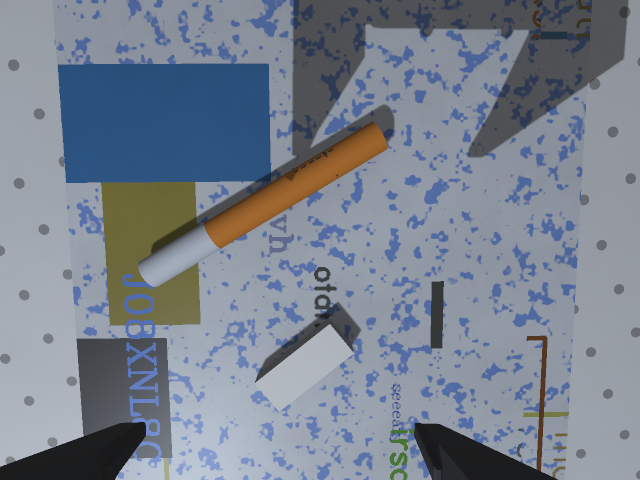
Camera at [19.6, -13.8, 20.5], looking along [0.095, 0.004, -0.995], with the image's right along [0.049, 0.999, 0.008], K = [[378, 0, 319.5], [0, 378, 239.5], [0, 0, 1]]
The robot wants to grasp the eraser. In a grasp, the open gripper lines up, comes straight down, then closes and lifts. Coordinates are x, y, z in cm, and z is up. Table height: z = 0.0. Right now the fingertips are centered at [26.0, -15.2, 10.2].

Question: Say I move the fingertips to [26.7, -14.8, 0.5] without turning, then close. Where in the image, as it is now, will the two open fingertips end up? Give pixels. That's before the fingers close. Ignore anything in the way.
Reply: [235, 335] and [376, 335]

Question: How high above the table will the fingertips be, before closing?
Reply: 0.5 cm

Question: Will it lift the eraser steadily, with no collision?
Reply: No
